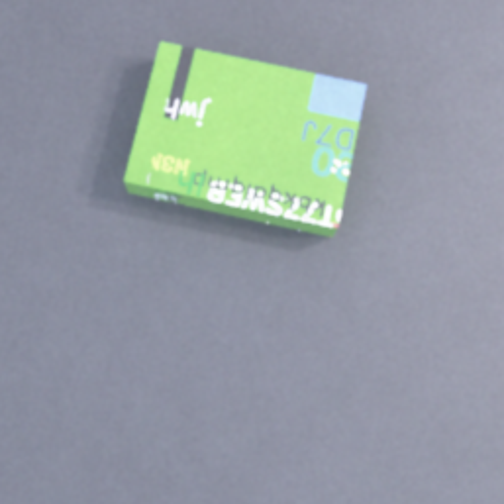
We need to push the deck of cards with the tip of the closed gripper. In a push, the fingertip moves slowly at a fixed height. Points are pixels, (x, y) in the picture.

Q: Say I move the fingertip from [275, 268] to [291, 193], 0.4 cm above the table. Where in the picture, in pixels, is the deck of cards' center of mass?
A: [246, 139]

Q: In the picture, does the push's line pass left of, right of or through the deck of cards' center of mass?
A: Right of it

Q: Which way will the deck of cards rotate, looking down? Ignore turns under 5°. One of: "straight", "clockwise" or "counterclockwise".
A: counterclockwise
